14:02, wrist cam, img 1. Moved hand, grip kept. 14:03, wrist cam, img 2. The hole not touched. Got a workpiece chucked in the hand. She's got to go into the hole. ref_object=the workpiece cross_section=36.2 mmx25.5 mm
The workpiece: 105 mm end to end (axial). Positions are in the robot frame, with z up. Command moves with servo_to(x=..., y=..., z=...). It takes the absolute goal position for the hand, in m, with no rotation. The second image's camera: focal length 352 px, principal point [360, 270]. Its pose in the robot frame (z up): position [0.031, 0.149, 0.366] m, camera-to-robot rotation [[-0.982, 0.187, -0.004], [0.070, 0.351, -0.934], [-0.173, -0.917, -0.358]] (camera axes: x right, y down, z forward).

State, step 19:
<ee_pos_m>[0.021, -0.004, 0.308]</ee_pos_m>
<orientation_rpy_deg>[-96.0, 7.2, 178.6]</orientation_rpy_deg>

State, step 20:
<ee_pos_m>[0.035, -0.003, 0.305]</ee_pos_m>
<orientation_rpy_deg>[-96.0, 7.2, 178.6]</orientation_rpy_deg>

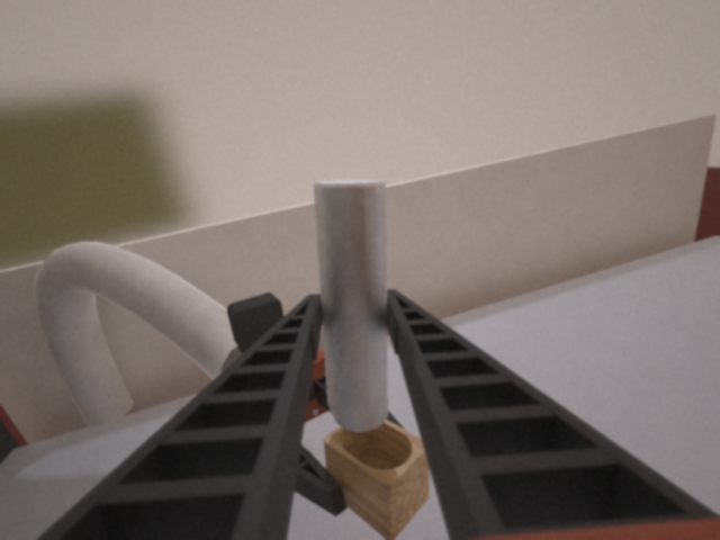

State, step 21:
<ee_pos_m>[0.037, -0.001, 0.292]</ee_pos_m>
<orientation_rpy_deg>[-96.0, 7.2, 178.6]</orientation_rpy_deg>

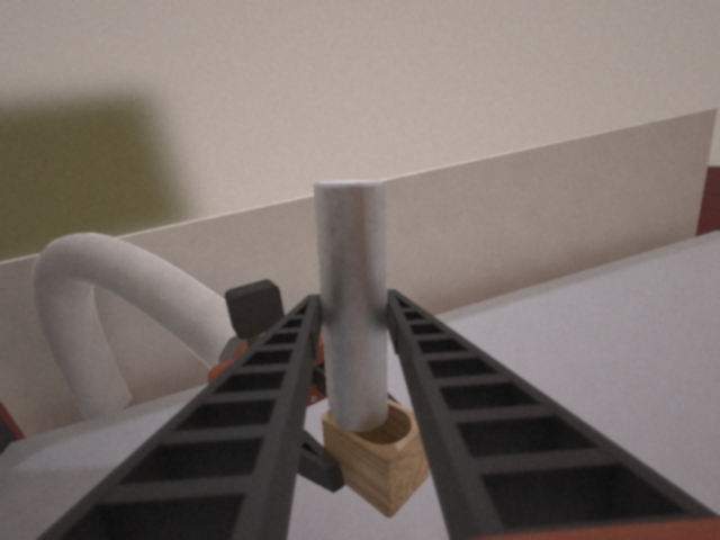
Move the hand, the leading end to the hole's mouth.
servo_to(x=0.030, y=0.007, z=0.291)
